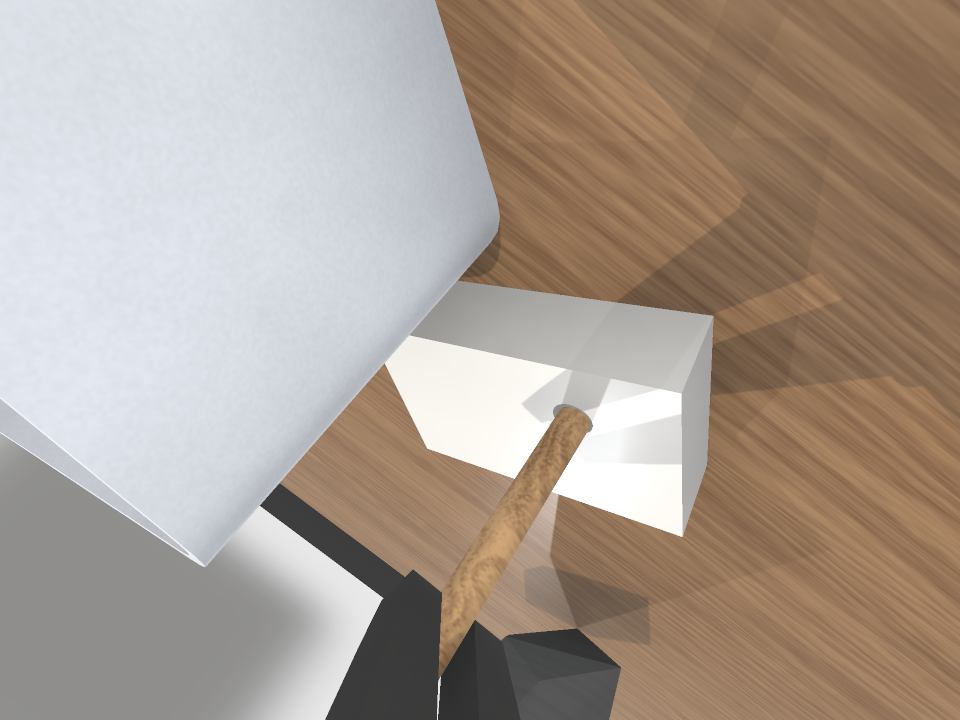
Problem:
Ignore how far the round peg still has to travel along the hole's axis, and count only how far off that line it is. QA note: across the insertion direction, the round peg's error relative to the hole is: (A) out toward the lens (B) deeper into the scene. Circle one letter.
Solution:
A

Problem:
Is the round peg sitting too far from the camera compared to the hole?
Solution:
No

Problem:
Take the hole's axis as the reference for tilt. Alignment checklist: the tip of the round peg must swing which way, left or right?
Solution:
left

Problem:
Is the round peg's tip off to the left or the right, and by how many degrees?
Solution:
The right, 2.8°
